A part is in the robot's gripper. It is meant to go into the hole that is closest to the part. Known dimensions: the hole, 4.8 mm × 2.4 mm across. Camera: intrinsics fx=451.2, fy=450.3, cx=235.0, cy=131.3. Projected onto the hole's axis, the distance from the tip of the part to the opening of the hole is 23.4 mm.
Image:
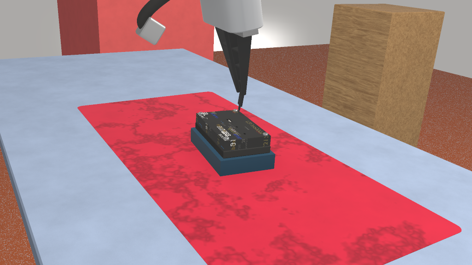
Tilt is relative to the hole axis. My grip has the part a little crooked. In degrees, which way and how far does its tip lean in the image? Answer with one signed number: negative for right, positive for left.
6°
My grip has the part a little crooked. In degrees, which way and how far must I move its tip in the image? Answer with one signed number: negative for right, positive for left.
-6°
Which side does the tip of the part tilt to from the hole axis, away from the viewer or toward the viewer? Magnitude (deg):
Hard to tell from this view: somewhere between 5° toward and 38° away. A closer look or another angle would help.
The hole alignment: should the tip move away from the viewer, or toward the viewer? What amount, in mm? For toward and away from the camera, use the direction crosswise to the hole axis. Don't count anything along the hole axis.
Hard to tell from this view: probably between 5.0 mm toward and 12.0 mm away. I'd look again from closer, or from another side.
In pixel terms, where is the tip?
(238, 110)
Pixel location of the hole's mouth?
(236, 126)
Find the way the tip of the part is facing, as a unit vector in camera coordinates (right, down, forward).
[-0.15, 0.82, 0.55]
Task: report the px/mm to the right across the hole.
0.7
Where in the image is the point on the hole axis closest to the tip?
(237, 110)
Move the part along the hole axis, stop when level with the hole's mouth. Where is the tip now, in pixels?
(237, 126)
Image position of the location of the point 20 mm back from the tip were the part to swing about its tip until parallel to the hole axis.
(239, 96)
